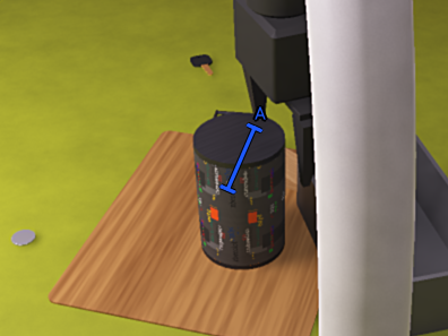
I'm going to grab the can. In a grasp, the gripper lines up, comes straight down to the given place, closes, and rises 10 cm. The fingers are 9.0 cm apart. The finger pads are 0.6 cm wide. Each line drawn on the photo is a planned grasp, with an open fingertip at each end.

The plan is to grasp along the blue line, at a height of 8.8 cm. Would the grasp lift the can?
Yes.
